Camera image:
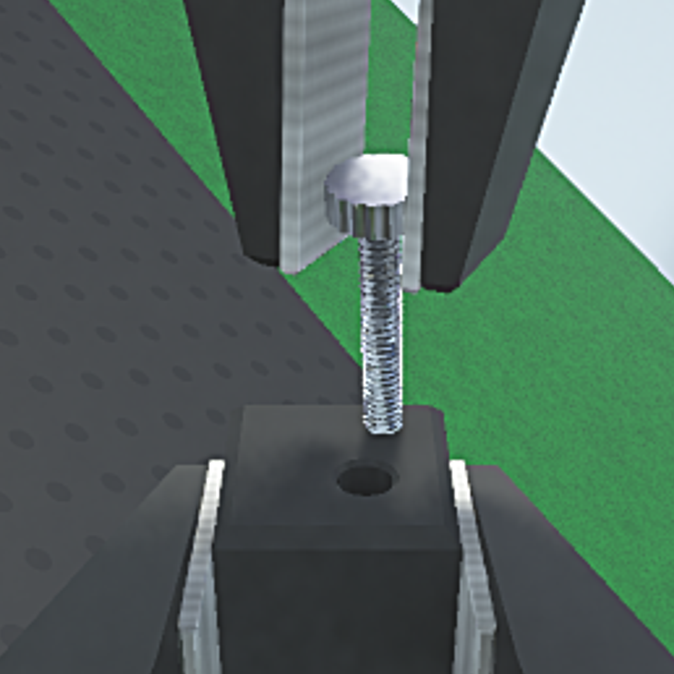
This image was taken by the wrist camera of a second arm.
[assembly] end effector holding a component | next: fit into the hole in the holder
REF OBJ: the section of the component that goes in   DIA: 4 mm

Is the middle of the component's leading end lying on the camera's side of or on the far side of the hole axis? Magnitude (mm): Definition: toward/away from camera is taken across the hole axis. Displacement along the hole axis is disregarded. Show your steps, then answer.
Tip at [383, 424], hole at [365, 476]
Gap along the axis ≈ 0.4 mm
Pushed straight in, it lands at [383, 427]
Its miss has a component of 49.6 px away from the camera
Scale that way ≈ 5.34 px/mm
Offset = 49.6 / 5.34 = 9.3 mm
Answer: 9.3 mm to the far side
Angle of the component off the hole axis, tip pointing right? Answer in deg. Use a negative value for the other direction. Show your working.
Tip at [383, 424]
20 mm back along its center line: [379, 253]
If it were straight, that would be at [388, 240]
The difference has a component of 8.8 px left
At about 10.79 px/mm, that's 8.8 / 10.79 = 0.8 mm
Its back end leans asin(0.8 / 20) = 2° that way, so its tip points right
Answer: 2
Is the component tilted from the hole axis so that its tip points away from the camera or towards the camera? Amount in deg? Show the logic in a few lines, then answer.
If it were straight, the component would be seen about 59° from end-on
It's seen about 51° from end-on
Its back end leans 59 - 51 = 8° towards the camera, so its tip points away from the camera
Answer: 8° away
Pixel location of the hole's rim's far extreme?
[366, 461]
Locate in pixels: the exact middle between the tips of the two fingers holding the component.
[377, 259]
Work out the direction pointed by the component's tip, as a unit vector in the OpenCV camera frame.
[0.05, 0.72, 0.69]
